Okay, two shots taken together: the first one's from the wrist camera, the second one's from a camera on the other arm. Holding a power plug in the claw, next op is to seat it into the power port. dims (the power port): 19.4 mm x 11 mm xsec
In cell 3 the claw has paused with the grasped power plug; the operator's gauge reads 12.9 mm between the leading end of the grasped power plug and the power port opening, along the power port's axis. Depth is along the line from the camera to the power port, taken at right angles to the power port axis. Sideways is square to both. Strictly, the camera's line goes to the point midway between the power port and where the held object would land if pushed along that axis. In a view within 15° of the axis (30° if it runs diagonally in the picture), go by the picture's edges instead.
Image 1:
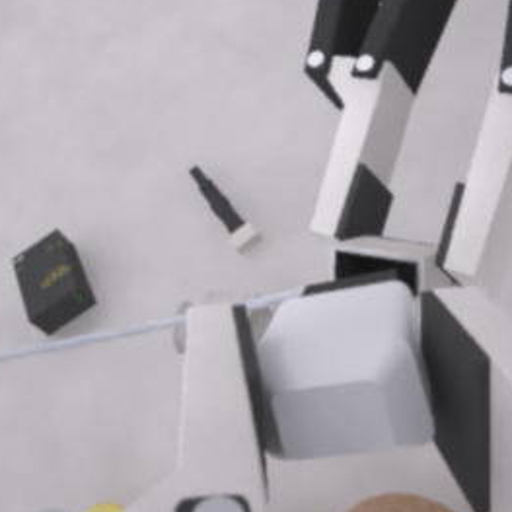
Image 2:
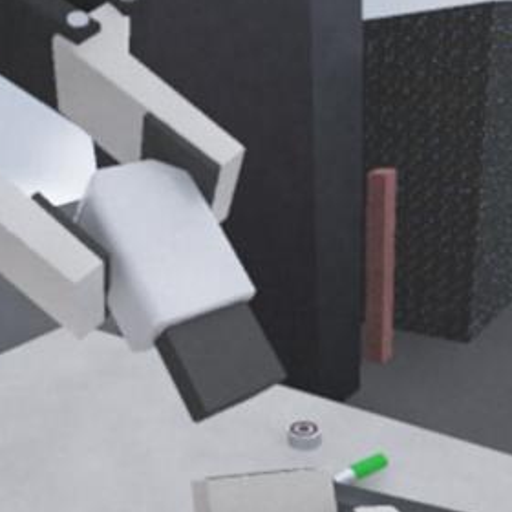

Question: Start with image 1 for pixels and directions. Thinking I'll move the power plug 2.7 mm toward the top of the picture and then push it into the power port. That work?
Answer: Not yet. Swing the power plug's back end 14 degrees toward the top of the picture and 16 degrees further from the camera, pivoting on its leading end. Turn it 16 degrees clockwise, as seen from its back end. Then make that move, and guide it straight in.

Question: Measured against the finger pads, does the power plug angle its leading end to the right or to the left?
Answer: right
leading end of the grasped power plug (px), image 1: [357, 302]
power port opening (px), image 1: [374, 280]
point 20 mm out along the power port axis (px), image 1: [334, 295]
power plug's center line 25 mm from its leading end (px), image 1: [347, 346]
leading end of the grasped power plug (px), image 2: [236, 403]
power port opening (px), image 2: [257, 473]
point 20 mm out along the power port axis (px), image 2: [243, 363]
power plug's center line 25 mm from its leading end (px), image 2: [176, 288]
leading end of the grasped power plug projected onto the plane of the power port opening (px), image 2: [245, 474]
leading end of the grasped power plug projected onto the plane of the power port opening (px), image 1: [381, 292]
